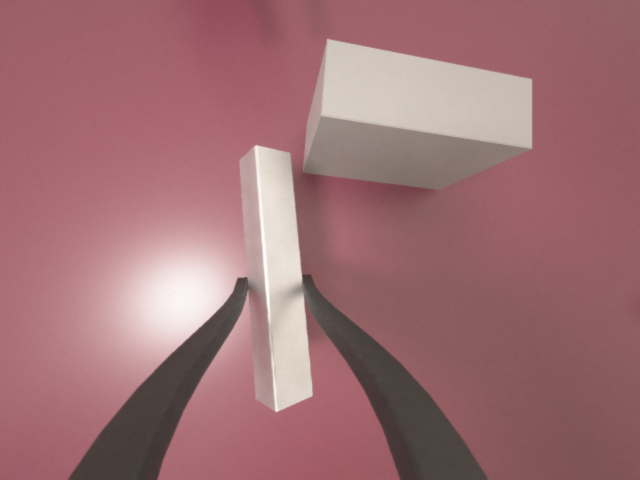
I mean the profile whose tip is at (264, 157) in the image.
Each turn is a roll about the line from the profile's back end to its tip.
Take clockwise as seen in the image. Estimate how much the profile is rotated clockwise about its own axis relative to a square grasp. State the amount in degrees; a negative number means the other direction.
30
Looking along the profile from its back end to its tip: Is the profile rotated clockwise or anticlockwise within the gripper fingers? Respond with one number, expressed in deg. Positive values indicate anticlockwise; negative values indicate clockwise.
-30
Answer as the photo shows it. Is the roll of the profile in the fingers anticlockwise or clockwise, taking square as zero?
clockwise
